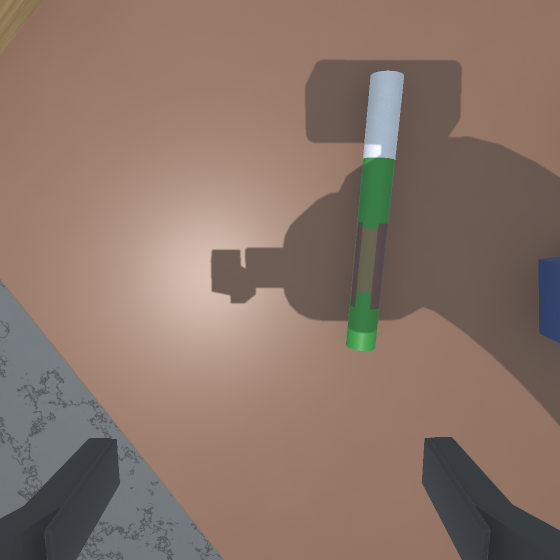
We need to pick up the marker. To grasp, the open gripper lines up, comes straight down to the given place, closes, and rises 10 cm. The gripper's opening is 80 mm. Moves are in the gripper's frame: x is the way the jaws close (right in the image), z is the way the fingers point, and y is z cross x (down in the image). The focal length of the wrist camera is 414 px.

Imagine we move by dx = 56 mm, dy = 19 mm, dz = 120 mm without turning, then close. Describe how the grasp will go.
The fingers miss it, and close on air.

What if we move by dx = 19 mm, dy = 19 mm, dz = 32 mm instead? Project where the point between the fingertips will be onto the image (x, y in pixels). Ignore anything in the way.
(329, 454)

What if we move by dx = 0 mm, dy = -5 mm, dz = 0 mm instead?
(270, 444)

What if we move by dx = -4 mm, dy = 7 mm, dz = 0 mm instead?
(255, 483)

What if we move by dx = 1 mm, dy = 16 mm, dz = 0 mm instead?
(274, 513)

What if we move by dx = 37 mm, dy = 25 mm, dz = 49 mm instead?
(368, 444)

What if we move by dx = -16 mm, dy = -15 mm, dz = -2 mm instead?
(208, 410)

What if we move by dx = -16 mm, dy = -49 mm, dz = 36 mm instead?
(224, 259)

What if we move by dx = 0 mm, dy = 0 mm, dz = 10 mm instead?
(271, 439)
